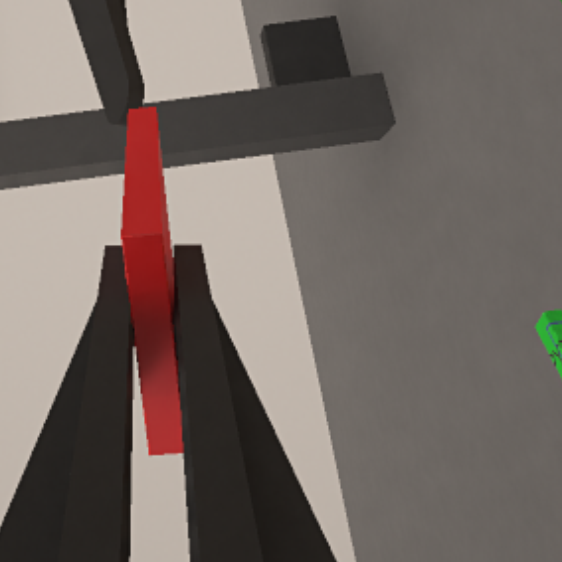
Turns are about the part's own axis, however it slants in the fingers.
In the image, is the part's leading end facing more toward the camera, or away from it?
Away
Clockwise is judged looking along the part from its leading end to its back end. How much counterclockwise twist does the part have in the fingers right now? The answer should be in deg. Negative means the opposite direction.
-5
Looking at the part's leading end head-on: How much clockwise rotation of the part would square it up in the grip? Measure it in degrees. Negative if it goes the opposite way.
-5
